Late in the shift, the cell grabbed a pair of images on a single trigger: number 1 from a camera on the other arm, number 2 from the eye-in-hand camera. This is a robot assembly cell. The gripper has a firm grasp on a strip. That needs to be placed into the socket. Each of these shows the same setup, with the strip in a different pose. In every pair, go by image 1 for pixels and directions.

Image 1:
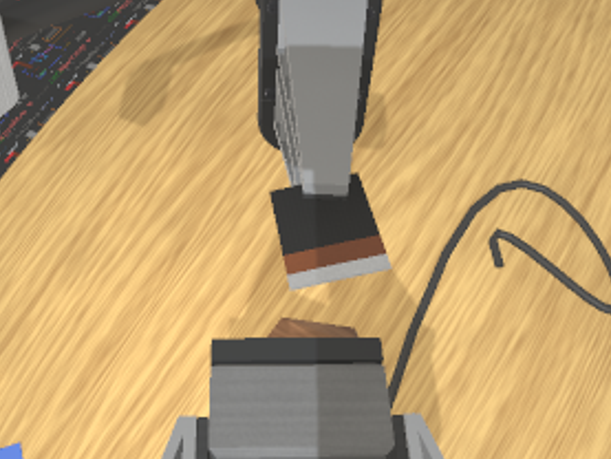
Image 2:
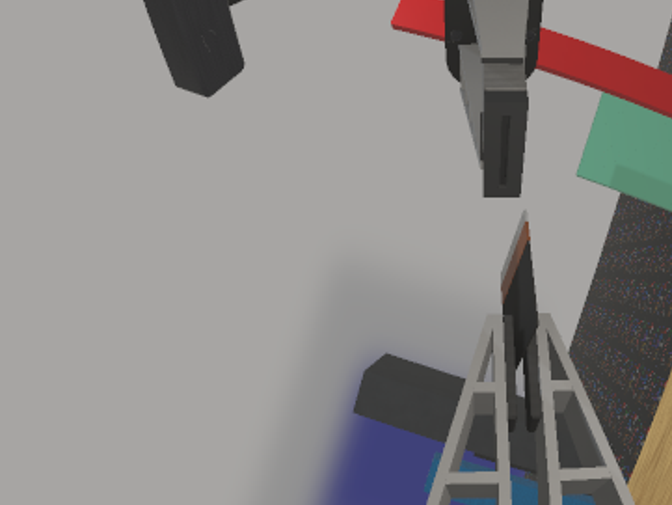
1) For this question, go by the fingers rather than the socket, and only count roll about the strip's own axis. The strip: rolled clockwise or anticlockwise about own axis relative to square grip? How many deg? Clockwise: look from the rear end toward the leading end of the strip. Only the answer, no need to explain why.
clockwise, 12°
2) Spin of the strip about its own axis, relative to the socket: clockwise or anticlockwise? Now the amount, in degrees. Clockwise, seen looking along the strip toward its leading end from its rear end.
clockwise, 12°
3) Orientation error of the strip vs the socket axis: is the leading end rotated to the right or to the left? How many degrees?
right, 7°
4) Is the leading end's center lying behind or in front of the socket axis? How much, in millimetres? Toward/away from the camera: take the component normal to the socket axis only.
behind, 3 mm
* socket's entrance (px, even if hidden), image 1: (295, 352)
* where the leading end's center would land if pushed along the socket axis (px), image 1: (349, 357)
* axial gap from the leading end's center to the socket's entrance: 21 mm

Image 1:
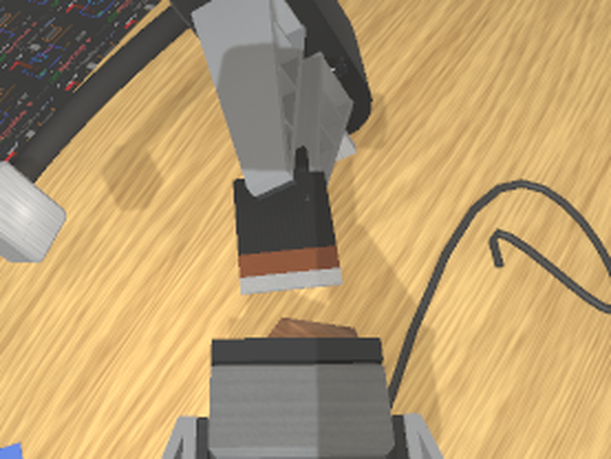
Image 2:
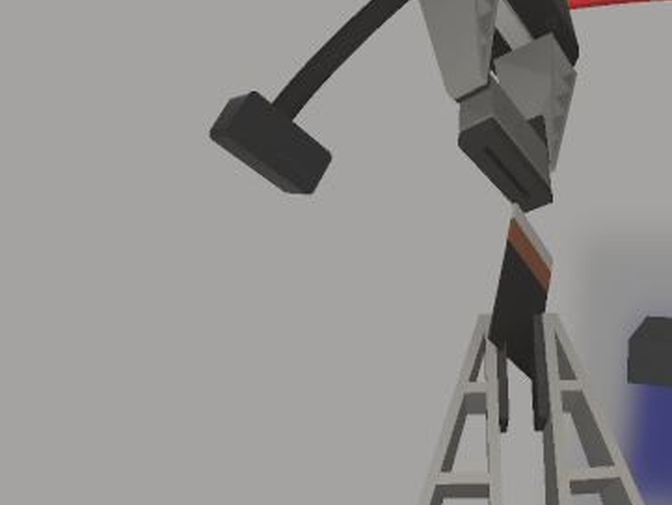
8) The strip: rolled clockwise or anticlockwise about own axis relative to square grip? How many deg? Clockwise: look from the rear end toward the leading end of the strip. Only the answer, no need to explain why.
anticlockwise, 28°
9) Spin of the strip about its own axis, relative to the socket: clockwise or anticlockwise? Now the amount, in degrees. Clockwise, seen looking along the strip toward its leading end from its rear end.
clockwise, 5°
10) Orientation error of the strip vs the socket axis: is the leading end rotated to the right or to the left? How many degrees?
right, 3°
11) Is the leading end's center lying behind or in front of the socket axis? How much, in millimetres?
behind, 6 mm
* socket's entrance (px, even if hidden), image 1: (295, 352)
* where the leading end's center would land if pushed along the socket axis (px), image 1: (296, 368)
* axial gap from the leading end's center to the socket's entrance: 21 mm
